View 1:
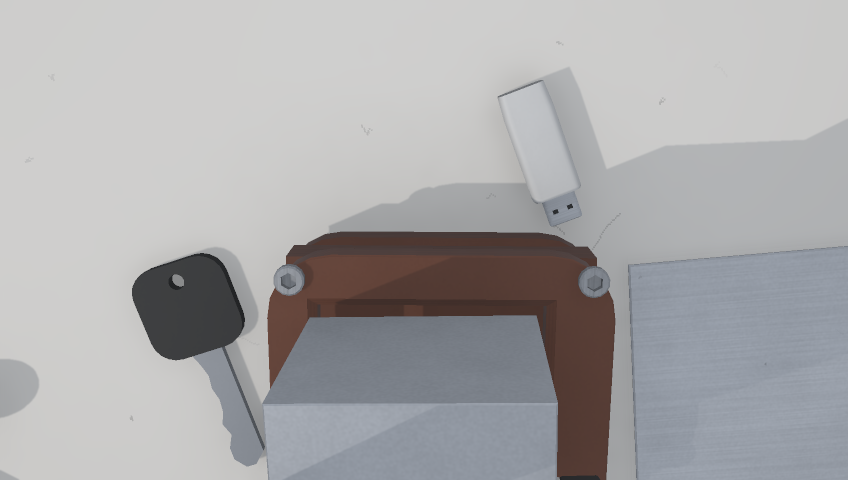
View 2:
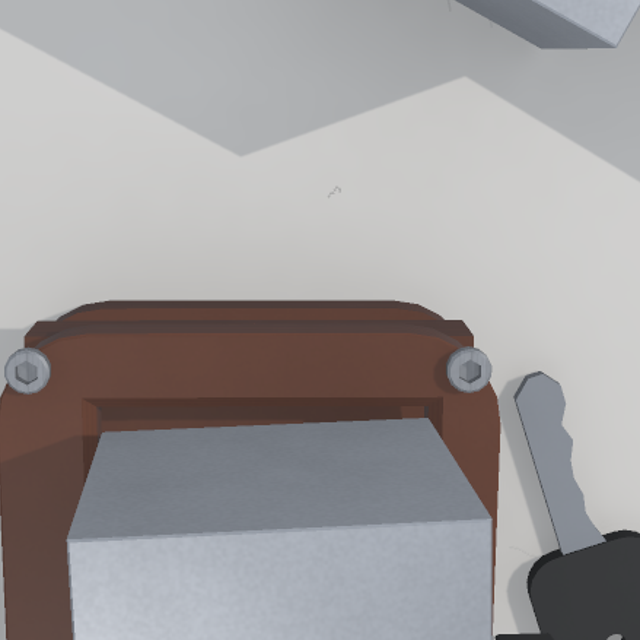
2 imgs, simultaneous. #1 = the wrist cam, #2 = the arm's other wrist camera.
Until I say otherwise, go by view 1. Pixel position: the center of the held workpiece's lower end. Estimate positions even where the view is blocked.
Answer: (425, 419)

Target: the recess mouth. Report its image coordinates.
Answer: (431, 415)

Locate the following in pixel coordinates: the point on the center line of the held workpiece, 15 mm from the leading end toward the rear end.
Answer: (421, 452)

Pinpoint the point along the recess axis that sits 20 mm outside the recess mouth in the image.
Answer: (430, 455)

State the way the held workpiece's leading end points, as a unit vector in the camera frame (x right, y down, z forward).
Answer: [0.05, -0.25, 0.97]

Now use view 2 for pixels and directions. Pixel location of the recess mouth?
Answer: (263, 567)

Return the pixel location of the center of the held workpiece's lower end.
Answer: (271, 578)

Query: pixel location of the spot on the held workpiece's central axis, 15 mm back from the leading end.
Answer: (275, 619)

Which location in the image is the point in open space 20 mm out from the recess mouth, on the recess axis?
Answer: (262, 625)

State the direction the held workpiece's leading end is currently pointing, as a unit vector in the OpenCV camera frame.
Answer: [-0.06, -0.17, 0.98]

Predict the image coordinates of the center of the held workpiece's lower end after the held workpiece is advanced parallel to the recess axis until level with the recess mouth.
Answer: (271, 569)

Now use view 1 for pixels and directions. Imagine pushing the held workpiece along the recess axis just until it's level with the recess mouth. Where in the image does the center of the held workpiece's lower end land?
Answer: (425, 413)

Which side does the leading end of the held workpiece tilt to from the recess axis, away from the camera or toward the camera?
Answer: Toward

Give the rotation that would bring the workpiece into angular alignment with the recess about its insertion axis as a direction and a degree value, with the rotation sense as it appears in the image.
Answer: clockwise 2 deg

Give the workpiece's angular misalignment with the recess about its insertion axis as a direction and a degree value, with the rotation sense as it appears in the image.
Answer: anticlockwise 2 deg

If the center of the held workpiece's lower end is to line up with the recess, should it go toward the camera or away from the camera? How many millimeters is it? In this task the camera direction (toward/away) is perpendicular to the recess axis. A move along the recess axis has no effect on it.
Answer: 0.4 mm away

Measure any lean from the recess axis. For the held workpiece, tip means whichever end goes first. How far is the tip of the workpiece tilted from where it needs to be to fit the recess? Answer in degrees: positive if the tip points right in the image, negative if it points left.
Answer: +2°
